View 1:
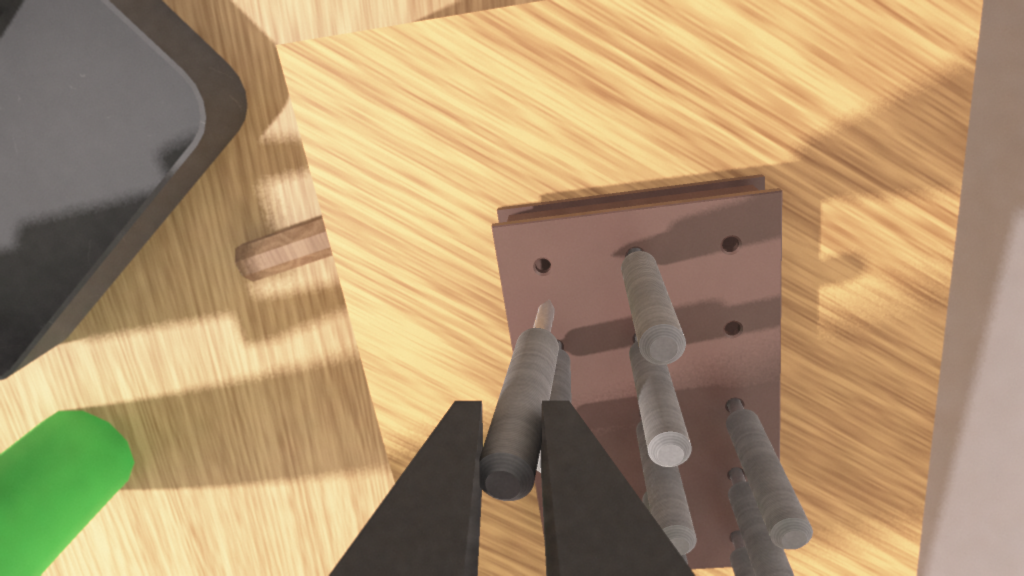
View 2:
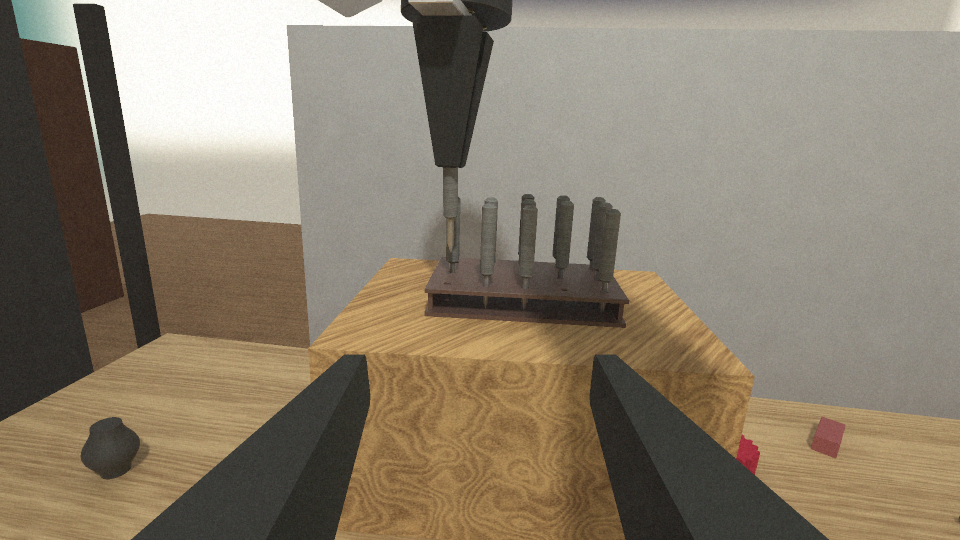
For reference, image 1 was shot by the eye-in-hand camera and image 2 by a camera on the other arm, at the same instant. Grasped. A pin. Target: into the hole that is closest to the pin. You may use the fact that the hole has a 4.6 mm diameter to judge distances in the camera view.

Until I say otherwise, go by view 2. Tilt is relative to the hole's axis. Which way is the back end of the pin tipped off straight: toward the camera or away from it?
The back end is tipped toward the camera.

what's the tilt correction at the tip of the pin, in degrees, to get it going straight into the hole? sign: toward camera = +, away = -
+4°

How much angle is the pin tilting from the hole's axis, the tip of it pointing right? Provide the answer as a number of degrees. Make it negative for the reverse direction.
+1

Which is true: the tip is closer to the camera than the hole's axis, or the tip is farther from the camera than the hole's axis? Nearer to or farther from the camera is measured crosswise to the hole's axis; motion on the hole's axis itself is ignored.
farther

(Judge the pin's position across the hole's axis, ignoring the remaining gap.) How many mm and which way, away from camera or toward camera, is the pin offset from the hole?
1.8 mm away from the camera.

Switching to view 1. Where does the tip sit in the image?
(549, 300)

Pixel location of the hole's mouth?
(543, 266)

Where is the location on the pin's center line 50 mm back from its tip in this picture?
(522, 405)

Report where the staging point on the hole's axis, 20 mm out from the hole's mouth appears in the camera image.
(541, 293)

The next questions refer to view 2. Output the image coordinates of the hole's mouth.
(447, 283)

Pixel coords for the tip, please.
(450, 252)

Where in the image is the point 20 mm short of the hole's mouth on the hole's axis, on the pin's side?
(448, 255)

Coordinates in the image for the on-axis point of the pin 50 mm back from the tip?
(450, 179)

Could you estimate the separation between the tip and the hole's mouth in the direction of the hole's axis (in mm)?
21.5 mm

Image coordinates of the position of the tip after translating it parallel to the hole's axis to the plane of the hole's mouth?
(450, 282)

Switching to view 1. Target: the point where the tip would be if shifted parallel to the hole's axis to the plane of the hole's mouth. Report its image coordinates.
(550, 270)
